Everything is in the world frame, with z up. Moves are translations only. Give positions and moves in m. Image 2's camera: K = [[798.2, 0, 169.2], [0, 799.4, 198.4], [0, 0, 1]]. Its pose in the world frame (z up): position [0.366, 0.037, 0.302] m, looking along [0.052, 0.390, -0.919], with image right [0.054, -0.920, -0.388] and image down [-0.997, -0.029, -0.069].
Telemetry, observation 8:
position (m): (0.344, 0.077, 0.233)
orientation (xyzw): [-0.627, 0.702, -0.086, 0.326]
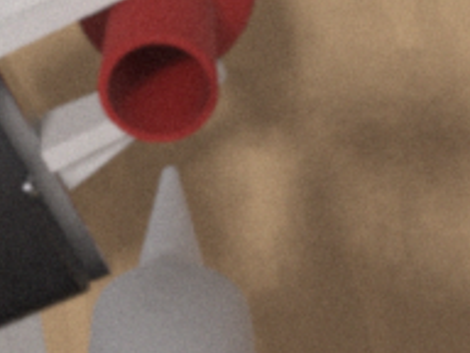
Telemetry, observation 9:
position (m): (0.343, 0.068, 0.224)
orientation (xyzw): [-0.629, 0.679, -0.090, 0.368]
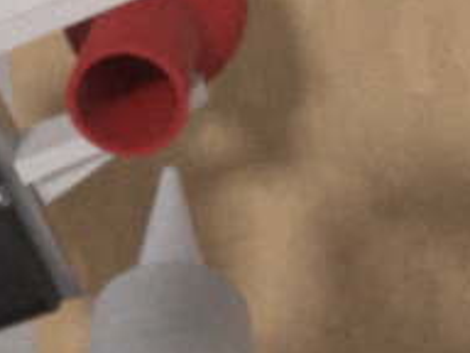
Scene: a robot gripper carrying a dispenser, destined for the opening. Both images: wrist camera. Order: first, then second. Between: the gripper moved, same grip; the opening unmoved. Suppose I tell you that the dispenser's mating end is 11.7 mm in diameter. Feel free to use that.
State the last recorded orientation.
[-0.629, 0.679, -0.090, 0.368]
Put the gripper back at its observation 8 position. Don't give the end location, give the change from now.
(0.001, 0.009, 0.009)
